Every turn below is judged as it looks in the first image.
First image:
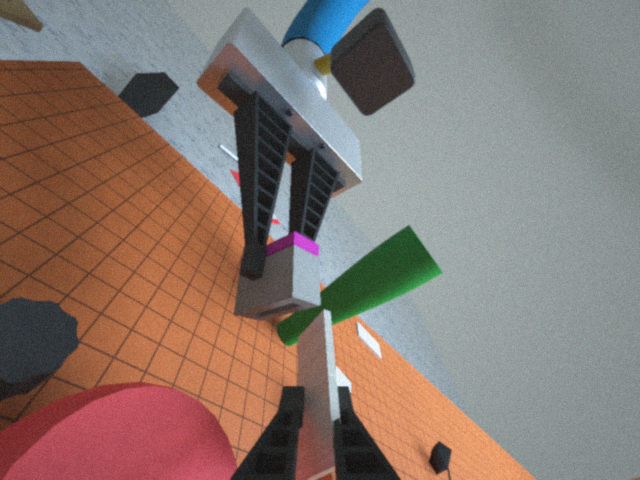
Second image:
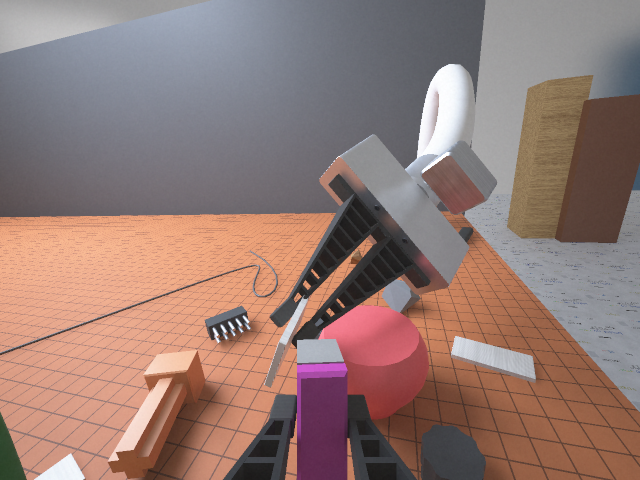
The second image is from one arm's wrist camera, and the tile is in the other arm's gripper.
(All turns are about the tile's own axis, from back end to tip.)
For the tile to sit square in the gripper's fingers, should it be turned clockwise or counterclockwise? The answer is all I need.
counterclockwise
